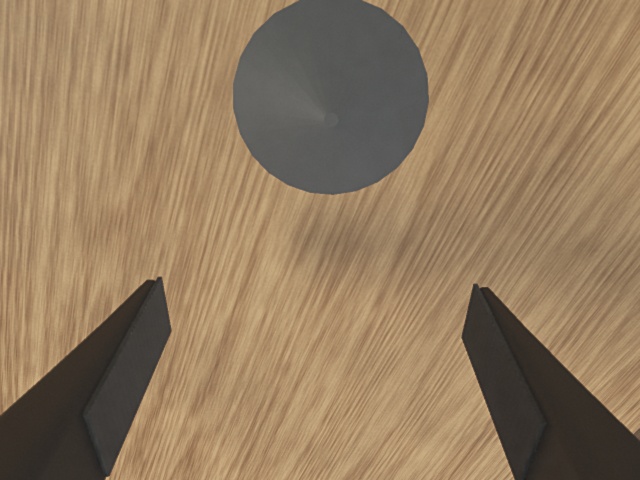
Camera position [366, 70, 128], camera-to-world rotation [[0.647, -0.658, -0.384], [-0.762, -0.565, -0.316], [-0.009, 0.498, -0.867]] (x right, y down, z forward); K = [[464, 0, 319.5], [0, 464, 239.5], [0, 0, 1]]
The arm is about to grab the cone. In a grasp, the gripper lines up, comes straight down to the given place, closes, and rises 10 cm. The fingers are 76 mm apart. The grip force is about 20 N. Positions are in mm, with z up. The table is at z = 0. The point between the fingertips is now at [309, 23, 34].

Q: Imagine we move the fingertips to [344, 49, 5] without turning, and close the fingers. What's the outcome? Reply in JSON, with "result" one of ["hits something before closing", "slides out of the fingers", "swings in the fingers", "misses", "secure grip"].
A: {"result": "slides out of the fingers"}

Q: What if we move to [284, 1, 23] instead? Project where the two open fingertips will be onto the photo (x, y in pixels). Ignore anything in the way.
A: [198, 368] and [443, 373]

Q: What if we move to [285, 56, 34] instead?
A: [7, 291] and [309, 298]
